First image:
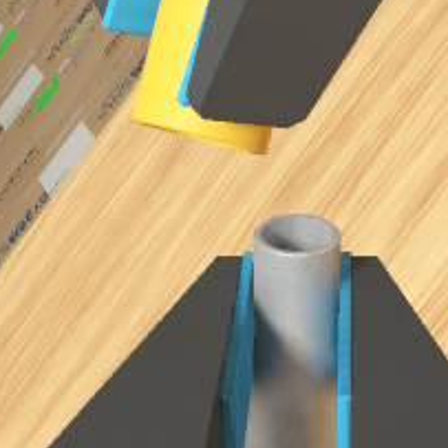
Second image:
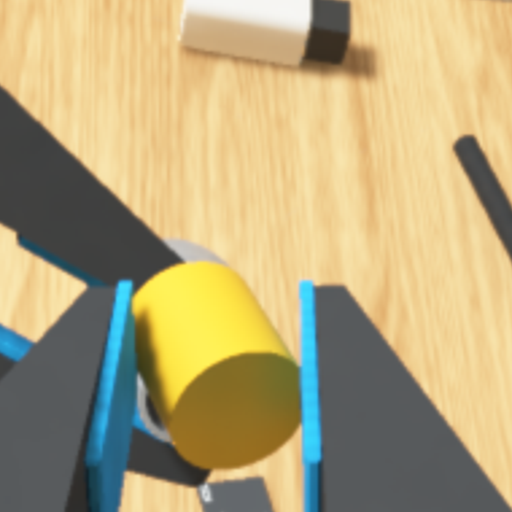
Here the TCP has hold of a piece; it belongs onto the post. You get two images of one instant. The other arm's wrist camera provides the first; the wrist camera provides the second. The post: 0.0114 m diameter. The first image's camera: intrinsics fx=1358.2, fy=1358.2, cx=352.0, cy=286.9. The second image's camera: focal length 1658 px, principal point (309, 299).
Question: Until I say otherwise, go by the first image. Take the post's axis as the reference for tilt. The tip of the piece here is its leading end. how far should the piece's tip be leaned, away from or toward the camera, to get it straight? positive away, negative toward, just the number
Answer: +27.2°
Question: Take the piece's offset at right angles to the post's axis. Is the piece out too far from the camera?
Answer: No
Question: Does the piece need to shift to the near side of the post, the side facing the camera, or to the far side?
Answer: far
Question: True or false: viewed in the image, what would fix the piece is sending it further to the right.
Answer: True
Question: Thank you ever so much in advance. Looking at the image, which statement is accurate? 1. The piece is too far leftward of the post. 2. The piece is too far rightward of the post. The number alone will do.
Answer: 1
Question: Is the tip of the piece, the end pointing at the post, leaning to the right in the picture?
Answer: No
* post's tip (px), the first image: (296, 233)
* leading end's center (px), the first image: (198, 138)
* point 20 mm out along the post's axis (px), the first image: (296, 90)
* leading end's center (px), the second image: (188, 318)
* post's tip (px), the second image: (181, 401)
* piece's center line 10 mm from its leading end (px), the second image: (215, 366)
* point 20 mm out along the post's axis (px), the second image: (188, 433)
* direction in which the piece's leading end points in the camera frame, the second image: [-0.37, -0.54, 0.75]
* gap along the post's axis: 16.4 mm
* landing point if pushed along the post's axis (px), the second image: (182, 300)
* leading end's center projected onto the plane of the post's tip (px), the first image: (203, 257)
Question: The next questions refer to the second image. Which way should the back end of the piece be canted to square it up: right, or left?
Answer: It should be canted left.
